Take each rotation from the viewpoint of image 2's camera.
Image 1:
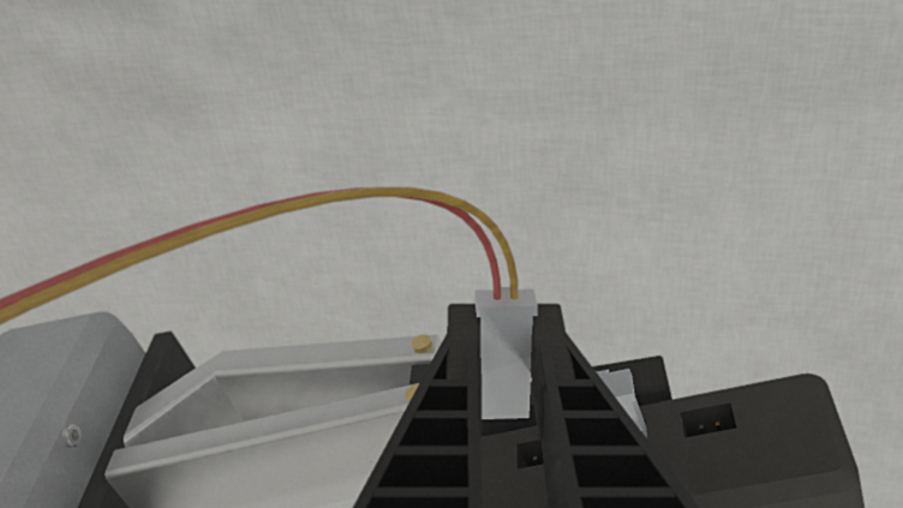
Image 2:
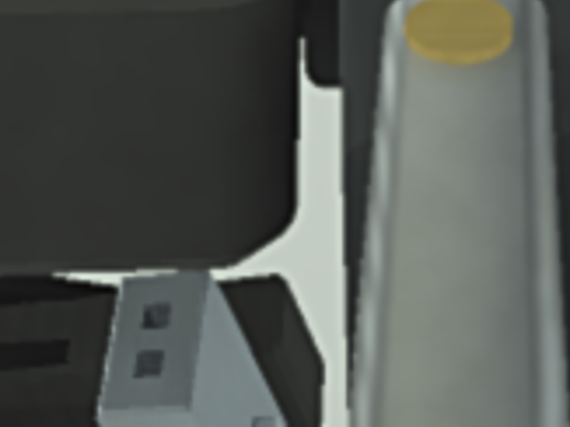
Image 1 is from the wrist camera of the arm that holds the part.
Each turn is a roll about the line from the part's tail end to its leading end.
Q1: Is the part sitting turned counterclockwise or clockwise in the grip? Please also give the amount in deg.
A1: clockwise, 2.4°
